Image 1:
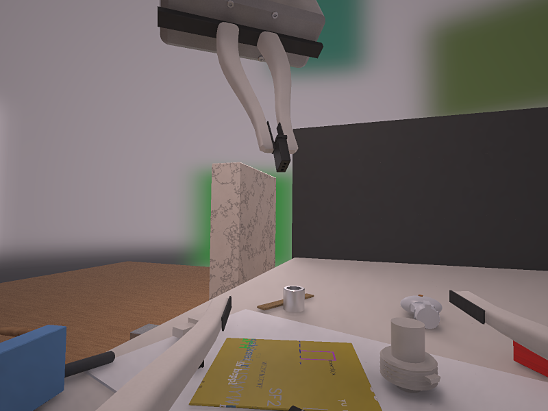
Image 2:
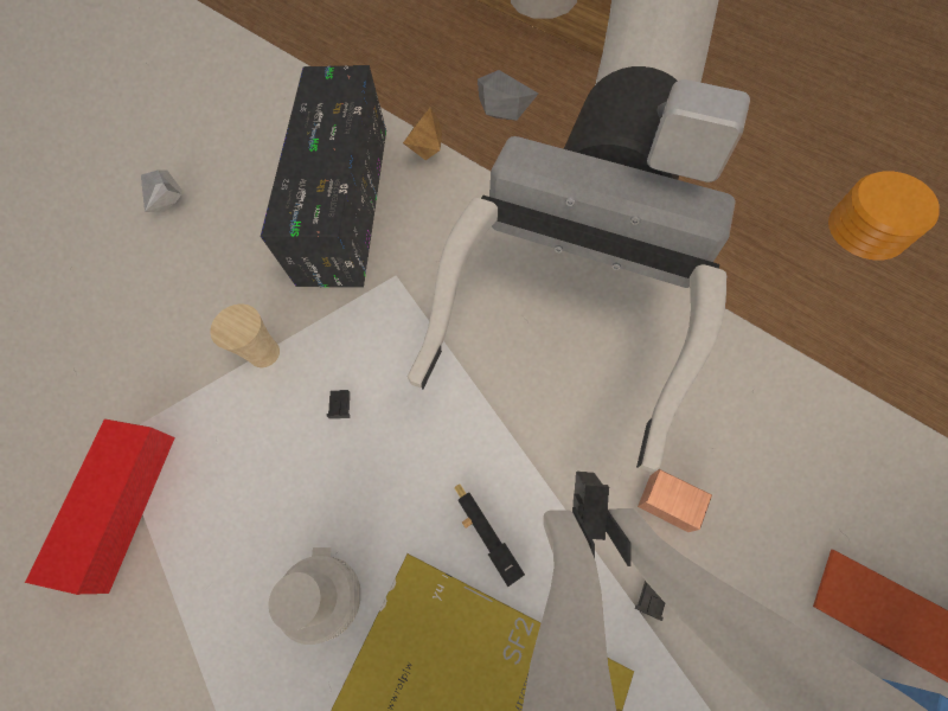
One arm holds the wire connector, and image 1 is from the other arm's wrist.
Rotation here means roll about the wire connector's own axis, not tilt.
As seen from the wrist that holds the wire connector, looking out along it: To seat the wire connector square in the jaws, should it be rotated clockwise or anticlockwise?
Anticlockwise
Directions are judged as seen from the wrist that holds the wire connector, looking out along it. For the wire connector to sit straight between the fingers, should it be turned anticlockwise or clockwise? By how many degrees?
Anticlockwise, 6°
